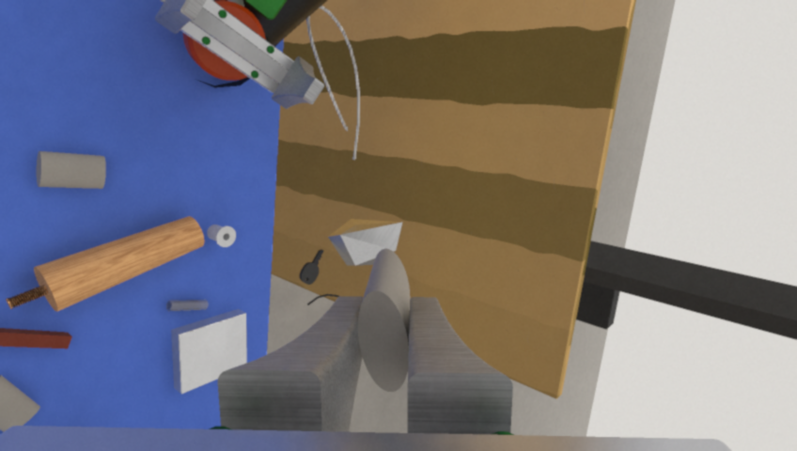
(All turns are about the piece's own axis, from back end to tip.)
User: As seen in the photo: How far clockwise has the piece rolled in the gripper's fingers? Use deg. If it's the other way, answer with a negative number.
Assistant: -9.2

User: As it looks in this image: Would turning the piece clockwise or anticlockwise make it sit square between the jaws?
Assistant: clockwise

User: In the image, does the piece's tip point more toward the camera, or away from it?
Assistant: away
